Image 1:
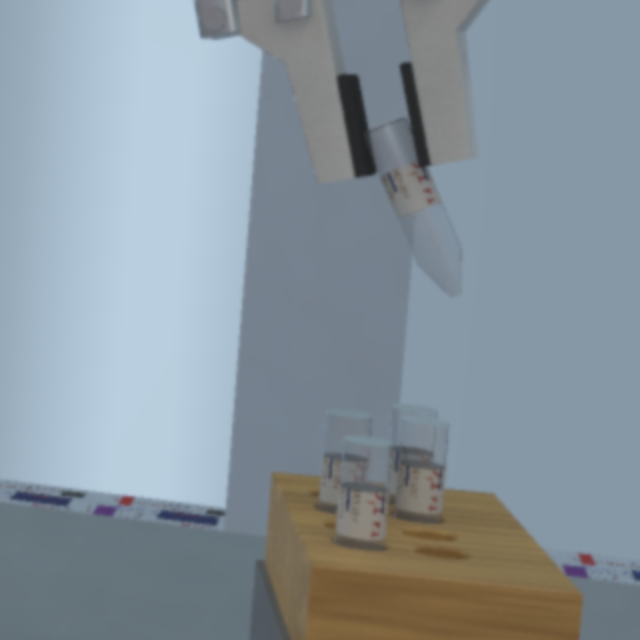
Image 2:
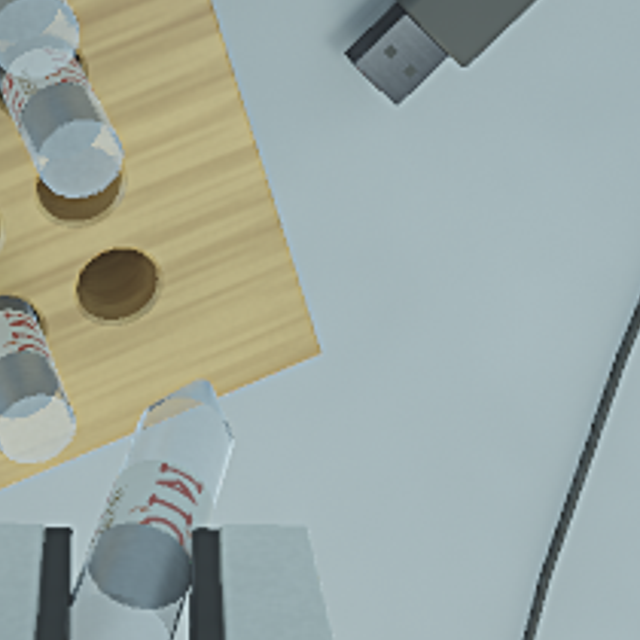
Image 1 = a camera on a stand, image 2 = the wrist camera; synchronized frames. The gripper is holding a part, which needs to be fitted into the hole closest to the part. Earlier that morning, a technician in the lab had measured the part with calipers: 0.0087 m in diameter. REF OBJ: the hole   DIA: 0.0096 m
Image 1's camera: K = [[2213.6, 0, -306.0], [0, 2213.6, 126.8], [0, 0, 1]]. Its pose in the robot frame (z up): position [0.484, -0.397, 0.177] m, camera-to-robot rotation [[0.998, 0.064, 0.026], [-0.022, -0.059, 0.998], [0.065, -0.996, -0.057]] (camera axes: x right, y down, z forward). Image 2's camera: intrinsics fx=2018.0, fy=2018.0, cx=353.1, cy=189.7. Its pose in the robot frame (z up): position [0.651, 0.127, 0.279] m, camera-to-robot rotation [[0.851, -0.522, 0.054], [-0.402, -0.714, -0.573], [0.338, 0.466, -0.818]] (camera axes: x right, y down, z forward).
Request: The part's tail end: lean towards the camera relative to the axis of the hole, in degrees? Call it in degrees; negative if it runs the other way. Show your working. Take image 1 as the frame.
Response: If it were straight, the part would be seen about 84° from end-on
It's seen about 88° from end-on
Its tail end leans 88 - 84 = 4° away from the camera, so its tip points towards the camera
Final answer: -4
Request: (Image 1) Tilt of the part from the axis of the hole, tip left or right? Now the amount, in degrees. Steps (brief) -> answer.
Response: Tip at [456, 295]
30 mm back along its center line: [393, 148]
If it were straight, that would be at [470, 136]
The difference has a component of 75.8 px left
At about 5.58 px/mm, that's 75.8 / 5.58 = 13.6 mm
Its tail end leans asin(13.6 / 30) = 27° that way, so its tip points right
Final answer: 27 degrees right
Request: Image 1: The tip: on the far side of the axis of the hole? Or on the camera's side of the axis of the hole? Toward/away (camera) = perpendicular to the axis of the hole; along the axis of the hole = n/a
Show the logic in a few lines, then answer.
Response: Image 1: tip at [456, 295], hole at [429, 534]
Image 2: tip at [201, 389], hole at [80, 186]
Let g be the gap along the axis, d the offset away from image 1's camera, and s the offset to the right in image 1
s ≈ 1.3 mm
In image 1 it looks 44.7 mm out along the axis: 0.98 g + 0.2 d = 44.7
In image 2 it looks 21.6 mm out along the axis: 0.52 g - 0.83 d + 0.21 s = 21.6
Solving: g = 45.1 mm, d = 2.6 mm
Final answer: far side
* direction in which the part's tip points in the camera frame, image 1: [0.35, 0.92, -0.16]
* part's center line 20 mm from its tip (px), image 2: [155, 522]
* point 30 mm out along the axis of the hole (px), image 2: [149, 327]
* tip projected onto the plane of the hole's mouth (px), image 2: [88, 165]
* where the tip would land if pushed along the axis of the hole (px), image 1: [436, 532]
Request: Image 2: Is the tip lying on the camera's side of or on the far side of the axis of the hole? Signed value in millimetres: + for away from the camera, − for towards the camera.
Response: -2.0
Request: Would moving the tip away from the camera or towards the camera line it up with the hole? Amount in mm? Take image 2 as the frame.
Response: 2.0 mm away
